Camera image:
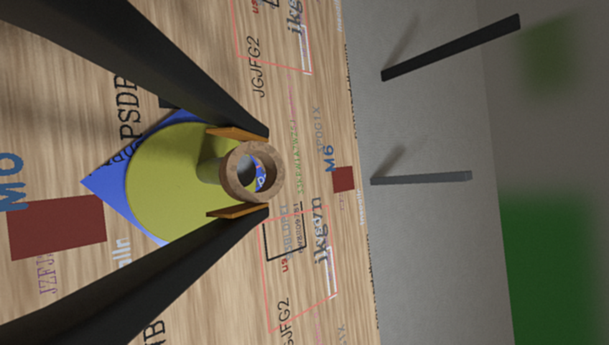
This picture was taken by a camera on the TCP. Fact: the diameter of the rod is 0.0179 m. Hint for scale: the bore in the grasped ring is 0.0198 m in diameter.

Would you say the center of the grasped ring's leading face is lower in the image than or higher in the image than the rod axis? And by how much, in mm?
lower, 1.4 mm

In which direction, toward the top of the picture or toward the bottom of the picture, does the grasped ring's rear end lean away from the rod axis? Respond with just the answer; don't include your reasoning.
up
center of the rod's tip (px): [241, 171]
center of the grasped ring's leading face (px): [247, 173]
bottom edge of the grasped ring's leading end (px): [248, 202]
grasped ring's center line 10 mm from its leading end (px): [254, 172]
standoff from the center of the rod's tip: 8.2 mm
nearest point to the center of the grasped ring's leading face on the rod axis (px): [247, 170]
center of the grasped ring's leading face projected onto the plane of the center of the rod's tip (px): [241, 173]
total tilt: 6 degrees
